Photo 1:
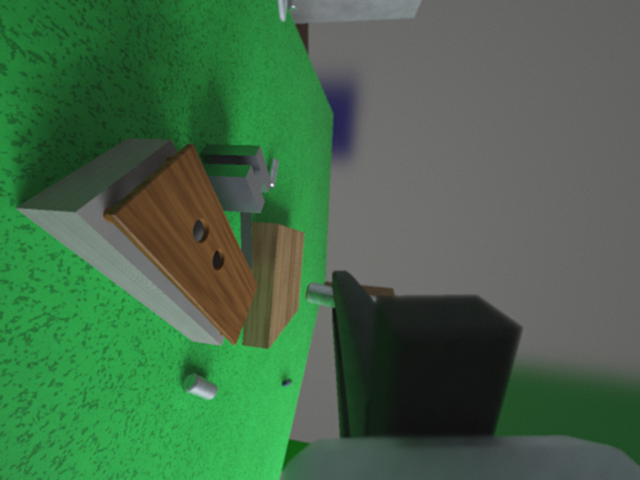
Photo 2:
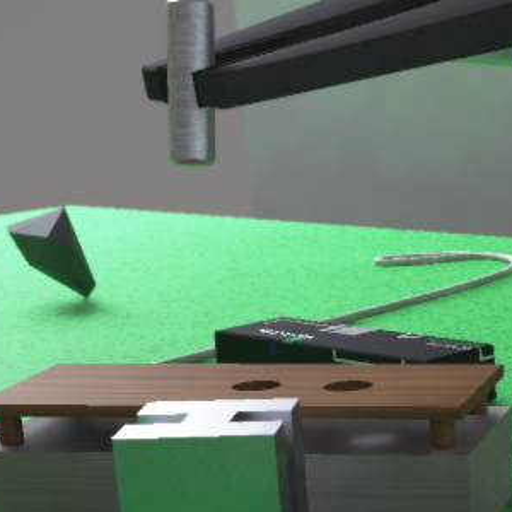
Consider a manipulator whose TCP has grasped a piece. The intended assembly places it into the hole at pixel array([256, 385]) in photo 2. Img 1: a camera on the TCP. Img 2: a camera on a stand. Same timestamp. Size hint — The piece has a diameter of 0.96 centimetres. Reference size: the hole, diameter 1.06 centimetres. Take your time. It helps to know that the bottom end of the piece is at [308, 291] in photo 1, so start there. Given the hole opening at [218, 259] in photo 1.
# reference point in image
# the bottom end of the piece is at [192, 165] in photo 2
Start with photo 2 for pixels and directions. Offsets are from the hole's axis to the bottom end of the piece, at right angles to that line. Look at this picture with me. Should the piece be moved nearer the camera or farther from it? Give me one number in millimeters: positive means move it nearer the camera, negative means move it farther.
+9 mm
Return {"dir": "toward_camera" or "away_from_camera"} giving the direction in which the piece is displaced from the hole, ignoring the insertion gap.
{"dir": "away_from_camera"}
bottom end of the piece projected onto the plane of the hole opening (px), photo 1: [222, 282]
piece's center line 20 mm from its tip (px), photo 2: [191, 65]
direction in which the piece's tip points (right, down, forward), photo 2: [-0.03, 0.98, 0.20]
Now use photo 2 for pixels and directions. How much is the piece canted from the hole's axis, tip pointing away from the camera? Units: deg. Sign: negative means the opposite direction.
-8
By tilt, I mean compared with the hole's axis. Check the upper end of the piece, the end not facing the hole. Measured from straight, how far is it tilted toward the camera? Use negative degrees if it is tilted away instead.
-8°
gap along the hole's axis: 45 mm
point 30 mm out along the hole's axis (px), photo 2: [243, 243]
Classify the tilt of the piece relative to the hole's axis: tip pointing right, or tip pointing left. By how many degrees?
5 degrees left
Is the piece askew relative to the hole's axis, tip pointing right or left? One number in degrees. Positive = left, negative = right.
5
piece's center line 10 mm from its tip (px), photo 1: [327, 295]
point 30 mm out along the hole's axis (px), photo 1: [277, 265]
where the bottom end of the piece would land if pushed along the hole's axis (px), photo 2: [213, 379]
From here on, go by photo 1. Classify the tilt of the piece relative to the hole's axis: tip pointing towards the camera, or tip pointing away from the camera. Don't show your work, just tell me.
away
